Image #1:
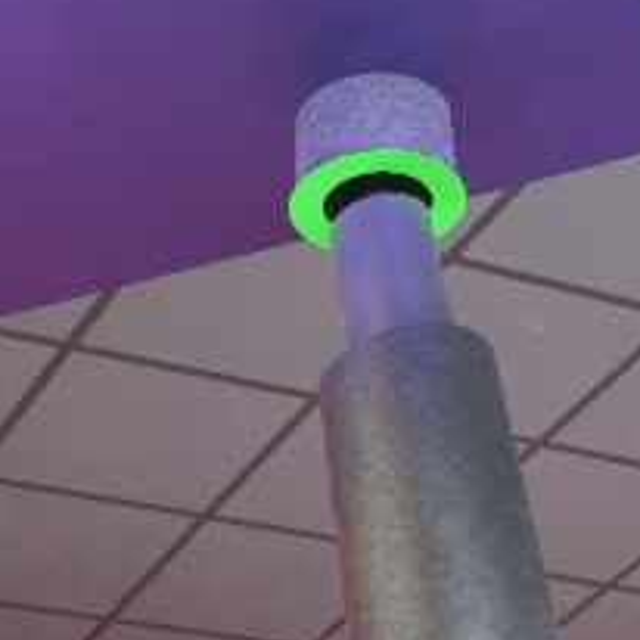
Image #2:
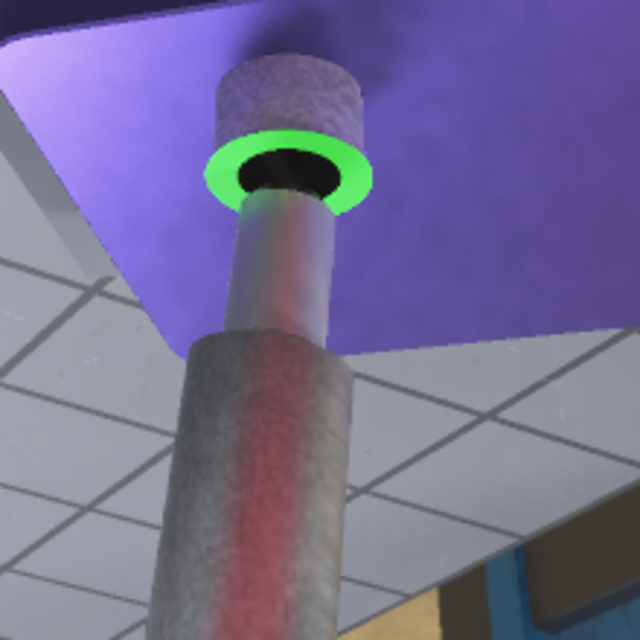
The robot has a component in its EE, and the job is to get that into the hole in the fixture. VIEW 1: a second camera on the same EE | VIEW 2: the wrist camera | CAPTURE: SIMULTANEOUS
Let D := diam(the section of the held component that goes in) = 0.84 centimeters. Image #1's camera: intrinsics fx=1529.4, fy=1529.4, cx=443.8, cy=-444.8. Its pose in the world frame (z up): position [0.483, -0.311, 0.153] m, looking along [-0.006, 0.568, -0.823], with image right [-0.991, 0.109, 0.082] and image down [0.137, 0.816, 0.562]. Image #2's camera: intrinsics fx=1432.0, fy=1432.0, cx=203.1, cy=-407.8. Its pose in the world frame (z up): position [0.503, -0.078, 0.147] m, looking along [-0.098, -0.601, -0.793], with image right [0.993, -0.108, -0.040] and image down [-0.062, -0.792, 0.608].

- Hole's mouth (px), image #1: (378, 204)
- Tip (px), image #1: (377, 214)
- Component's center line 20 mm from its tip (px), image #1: (422, 460)
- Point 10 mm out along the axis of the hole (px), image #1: (384, 321)
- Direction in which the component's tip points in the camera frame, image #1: [-0.19, -0.51, 0.84]
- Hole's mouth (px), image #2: (288, 177)
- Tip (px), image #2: (289, 199)
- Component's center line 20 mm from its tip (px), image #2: (261, 450)
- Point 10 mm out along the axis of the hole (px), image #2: (289, 290)
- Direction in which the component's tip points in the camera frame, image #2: [0.15, -0.64, 0.75]
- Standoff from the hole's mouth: 2 mm
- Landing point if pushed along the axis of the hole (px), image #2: (289, 183)
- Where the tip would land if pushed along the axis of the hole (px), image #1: (377, 197)
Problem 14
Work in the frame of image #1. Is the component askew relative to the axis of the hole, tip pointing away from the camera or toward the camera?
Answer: Away
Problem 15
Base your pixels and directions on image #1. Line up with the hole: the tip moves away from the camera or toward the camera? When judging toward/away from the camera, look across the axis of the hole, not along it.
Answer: Away
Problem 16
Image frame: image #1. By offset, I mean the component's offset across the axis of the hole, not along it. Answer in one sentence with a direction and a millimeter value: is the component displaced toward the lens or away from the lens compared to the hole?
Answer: It is displaced 1 mm toward the lens.
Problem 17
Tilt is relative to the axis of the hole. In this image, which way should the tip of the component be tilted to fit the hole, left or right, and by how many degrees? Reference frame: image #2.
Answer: Left, 7 degrees
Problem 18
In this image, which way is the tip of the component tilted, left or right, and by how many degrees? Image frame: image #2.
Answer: Right, 7 degrees
